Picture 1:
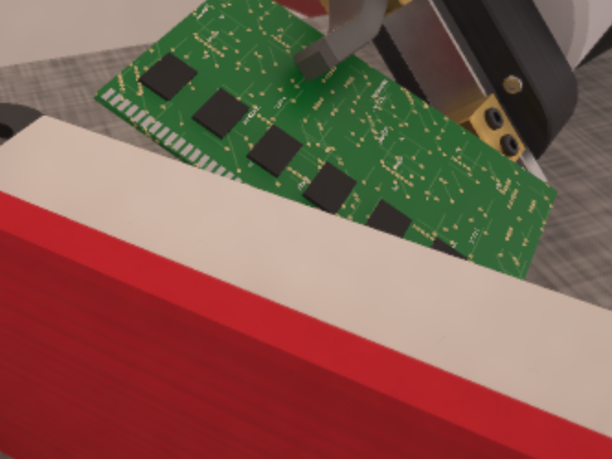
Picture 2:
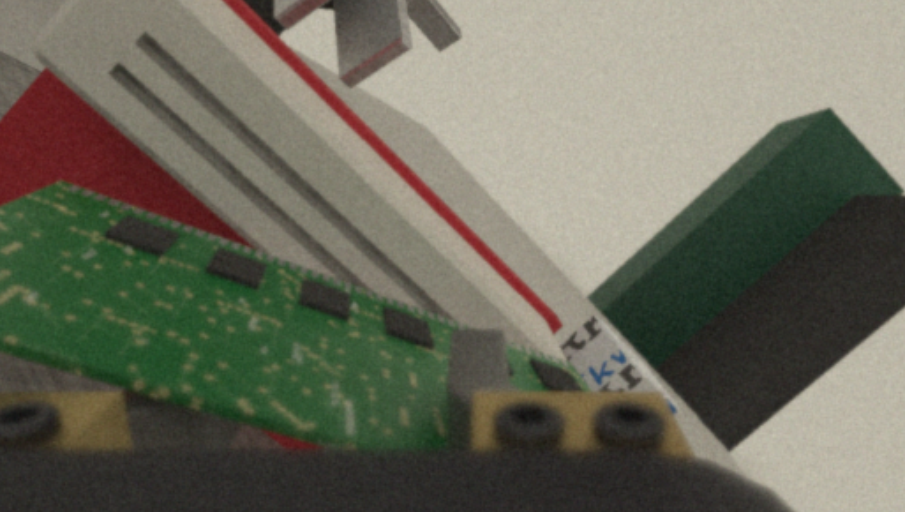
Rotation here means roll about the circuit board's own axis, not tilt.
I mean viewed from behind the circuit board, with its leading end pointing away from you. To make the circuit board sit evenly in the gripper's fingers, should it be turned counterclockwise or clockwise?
Counterclockwise

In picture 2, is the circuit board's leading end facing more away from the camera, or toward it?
Away
